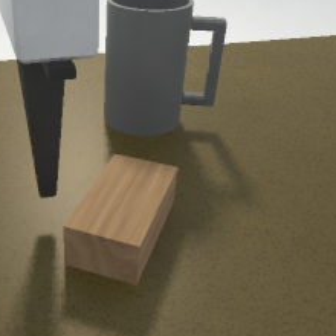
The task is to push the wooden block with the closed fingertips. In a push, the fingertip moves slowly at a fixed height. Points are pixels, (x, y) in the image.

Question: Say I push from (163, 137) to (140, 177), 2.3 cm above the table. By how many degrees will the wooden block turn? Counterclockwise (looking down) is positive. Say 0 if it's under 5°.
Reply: 0
